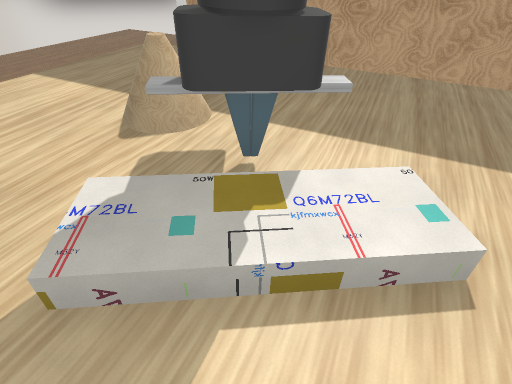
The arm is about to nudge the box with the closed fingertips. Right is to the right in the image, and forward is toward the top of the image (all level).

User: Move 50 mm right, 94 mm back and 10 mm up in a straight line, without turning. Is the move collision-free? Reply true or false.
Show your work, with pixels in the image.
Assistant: Path of the gripper's tip: (250, 154) to (353, 237)
Height above the table: 7 mm to 17 mm
After 44 mm, a finger hits the box at (274, 171).
Answer: false
